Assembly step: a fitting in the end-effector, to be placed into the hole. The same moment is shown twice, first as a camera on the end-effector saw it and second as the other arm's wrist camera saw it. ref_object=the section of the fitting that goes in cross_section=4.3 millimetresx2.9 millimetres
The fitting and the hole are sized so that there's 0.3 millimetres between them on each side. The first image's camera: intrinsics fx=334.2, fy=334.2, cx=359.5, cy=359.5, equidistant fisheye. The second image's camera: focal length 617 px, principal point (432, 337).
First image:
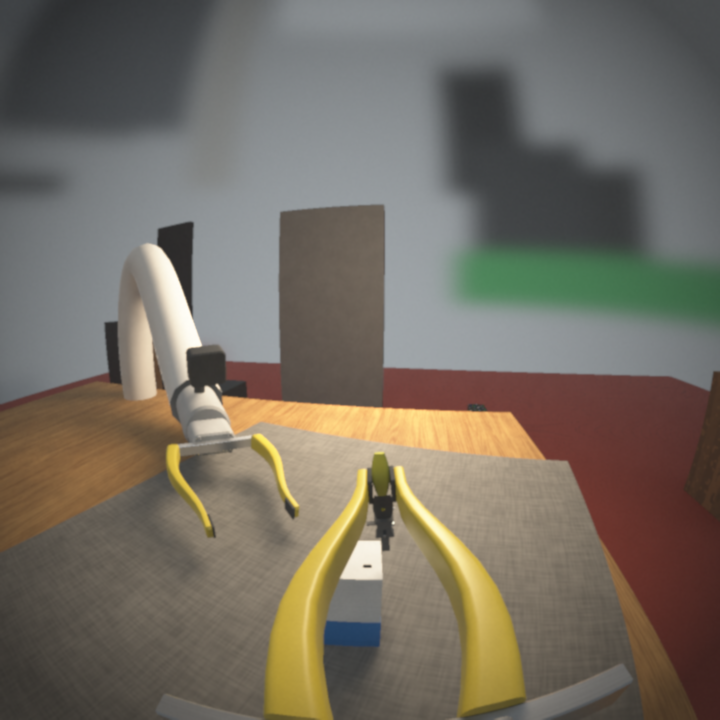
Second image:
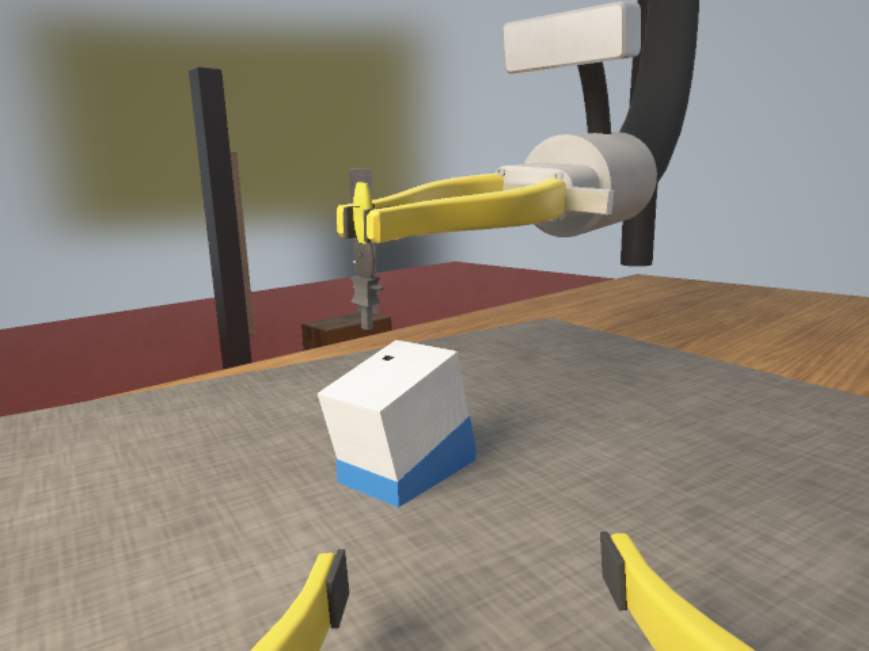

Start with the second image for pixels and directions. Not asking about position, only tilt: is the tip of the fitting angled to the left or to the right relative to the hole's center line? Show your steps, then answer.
Tip at (366, 328)
50 mm back along its center line: (362, 202)
If it were straight, that would be at (336, 206)
The difference has a component of 26.9 px to the right
At about 2.71 px/mm, that's 26.9 / 2.71 = 9.9 mm
Its tail end leans asin(9.9 / 50) = 11° that way, so its tip points to the left
Answer: Left
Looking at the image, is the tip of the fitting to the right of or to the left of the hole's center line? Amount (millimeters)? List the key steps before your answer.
Tip at (366, 328), hole at (387, 358)
Gap along the axis ≈ 11.4 mm
Pushed straight in, it lands at (372, 353)
Its miss has a component of 13.4 px to the left
Scale that way ≈ 2.48 px/mm
Offset = 13.4 / 2.48 = 5.4 mm
Answer: Left, 5.4 mm
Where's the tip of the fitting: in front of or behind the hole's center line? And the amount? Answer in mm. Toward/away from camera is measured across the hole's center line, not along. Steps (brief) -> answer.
The second image: tip at (366, 328), hole at (387, 358)
The first image: tip at (385, 549), hole at (367, 566)
Let g be the gap along the axis, d the offset away from the second image's camera, and s the offset to the right in the second image
s ≈ -5.4 mm
In the second image it looks 13.7 mm out along the axis: 0.9 g + 0.44 d + 0.01 s = 13.7
In the first image it looks 9.2 mm out along the axis: 0.86 g - 0.34 d - 0.39 s = 9.2
Solving: g = 11.4 mm, d = 8.0 mm
Answer: Behind, 8.0 mm
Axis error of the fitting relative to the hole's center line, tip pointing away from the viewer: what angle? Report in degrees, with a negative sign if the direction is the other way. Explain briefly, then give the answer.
If it were straight, the fitting would be seen about 67° from end-on
It's seen about 71° from end-on
Its tail end leans 71 - 67 = 4° away from the viewer, so its tip points toward the viewer
Answer: -4
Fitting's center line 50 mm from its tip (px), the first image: (380, 466)
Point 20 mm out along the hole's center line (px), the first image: (368, 534)
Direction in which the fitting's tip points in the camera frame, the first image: [0.08, 0.99, 0.11]
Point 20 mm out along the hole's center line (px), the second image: (377, 312)
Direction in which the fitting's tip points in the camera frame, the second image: [-0.01, 0.94, 0.34]
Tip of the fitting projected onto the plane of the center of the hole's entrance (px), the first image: (385, 567)
